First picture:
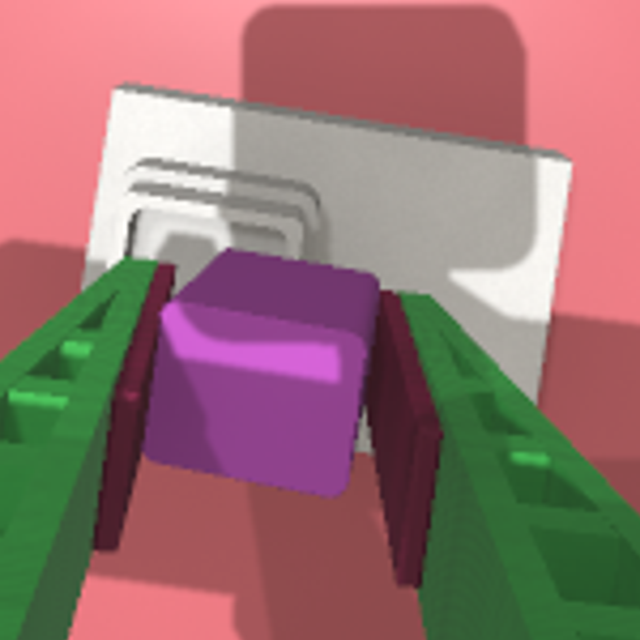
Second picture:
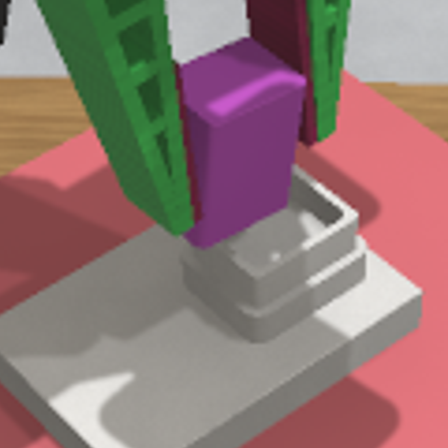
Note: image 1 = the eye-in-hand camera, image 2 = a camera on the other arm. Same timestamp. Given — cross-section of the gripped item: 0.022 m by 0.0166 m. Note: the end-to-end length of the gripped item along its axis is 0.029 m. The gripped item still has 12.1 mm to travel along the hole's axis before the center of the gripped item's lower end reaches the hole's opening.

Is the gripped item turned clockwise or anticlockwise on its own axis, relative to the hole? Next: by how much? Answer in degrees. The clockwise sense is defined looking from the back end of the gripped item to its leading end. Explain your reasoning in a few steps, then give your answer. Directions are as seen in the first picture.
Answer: Across its leading end, its midline runs from (208, 308) to (374, 338)
Matched to the hole, that would run from (208, 307) to (373, 340)
So it's rolled about 1° anticlockwise
=> anticlockwise, 1°

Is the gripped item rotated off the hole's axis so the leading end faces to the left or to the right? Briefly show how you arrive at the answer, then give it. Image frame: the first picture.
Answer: Leading end at (290, 323)
20 mm back along its center line: (266, 370)
If it were straight, that would be at (282, 384)
The difference has a component of 19.0 px to the left
At about 8.96 px/mm, that's 19.0 / 8.96 = 2.1 mm
Its back end leans asin(2.1 / 20) = 6° that way, so its leading end points to the right
=> right
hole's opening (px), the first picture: (201, 279)
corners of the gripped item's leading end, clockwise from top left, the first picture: (217, 245), (382, 273), (365, 404), (198, 373)
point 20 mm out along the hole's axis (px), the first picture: (180, 327)
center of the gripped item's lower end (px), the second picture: (217, 203)
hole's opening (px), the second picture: (273, 218)
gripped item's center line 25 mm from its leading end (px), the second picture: (229, 98)
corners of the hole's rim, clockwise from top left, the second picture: (199, 221), (289, 169), (348, 215), (257, 270)
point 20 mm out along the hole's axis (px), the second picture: (273, 140)
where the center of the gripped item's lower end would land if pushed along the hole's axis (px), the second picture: (219, 250)
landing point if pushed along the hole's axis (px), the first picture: (294, 294)

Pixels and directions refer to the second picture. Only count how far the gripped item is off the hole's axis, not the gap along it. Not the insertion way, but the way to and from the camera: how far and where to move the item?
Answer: 8.3 mm farther from the camera

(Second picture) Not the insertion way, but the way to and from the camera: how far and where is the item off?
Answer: 8.3 mm too close to the camera

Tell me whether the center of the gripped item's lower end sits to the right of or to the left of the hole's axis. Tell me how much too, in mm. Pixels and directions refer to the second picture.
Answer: left, 10.5 mm

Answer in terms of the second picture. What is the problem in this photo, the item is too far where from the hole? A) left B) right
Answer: A
